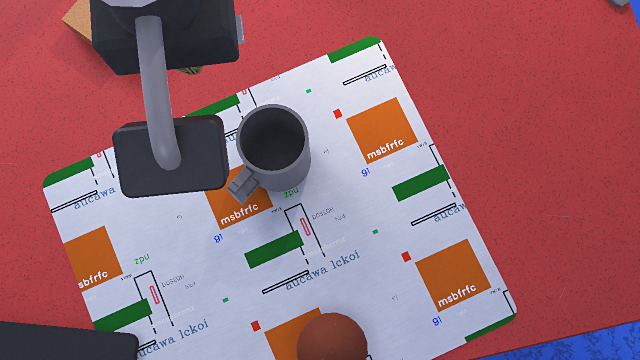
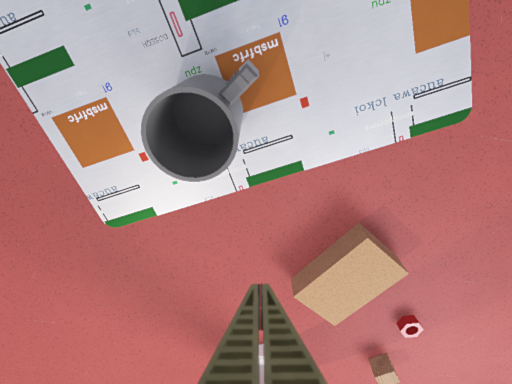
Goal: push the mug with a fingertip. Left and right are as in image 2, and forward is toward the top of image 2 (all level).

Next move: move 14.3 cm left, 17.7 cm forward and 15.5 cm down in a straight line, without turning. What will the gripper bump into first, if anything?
Nothing
